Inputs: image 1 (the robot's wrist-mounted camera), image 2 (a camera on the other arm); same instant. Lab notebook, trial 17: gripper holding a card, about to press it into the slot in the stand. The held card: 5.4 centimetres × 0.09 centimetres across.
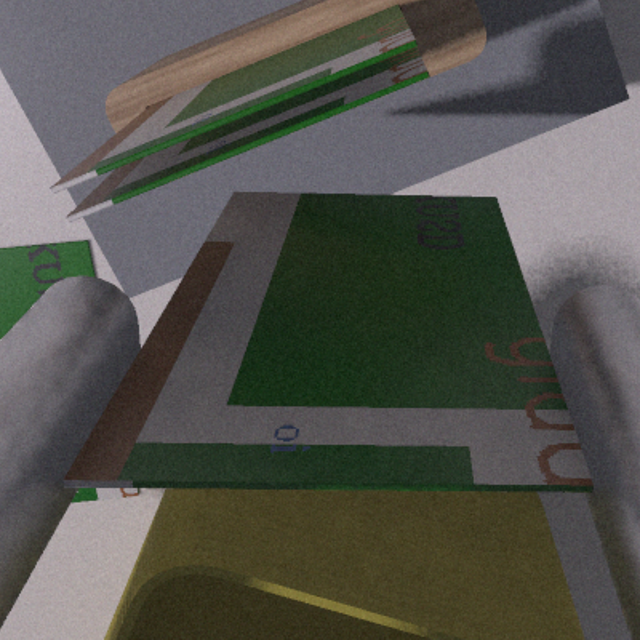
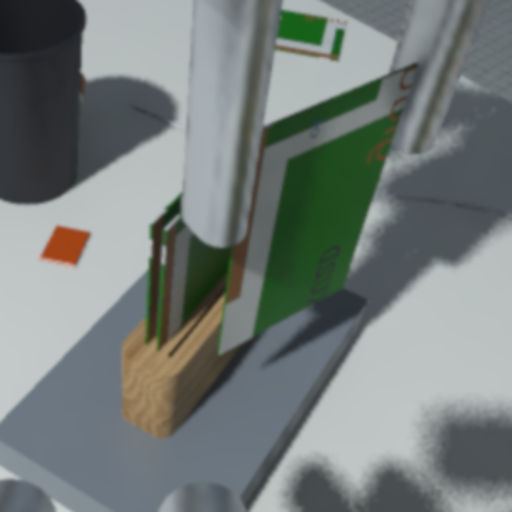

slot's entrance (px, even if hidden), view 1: [292, 100]
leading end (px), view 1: [366, 195]
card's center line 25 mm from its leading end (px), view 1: [360, 245]
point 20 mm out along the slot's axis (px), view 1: [282, 123]
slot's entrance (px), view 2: [211, 306]
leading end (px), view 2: [282, 319]
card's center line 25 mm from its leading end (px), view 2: [294, 269]
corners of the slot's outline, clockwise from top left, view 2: [246, 261], [250, 263], [172, 356], [168, 354]
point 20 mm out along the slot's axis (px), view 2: [217, 263]
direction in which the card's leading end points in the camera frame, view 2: [-0.03, 0.58, 0.81]
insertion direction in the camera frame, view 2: [-0.06, 0.62, 0.78]
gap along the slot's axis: 2.5 mm
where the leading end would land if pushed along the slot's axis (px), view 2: [280, 324]
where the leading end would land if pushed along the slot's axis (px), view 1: [366, 192]
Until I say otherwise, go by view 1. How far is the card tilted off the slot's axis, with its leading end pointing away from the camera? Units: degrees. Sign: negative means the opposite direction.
-2
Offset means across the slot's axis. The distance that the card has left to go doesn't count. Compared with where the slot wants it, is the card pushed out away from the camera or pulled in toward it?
Pushed out
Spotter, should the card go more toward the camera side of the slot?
Yes
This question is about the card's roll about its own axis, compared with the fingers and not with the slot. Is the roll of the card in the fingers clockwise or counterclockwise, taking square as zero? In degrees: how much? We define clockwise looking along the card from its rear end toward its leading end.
0°
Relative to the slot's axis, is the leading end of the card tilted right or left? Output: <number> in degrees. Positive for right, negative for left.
2
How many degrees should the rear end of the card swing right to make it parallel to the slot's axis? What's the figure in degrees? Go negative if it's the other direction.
2
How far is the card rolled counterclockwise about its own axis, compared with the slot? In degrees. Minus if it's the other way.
-23
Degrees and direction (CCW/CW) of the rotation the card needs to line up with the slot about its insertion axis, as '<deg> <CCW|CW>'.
23 CCW
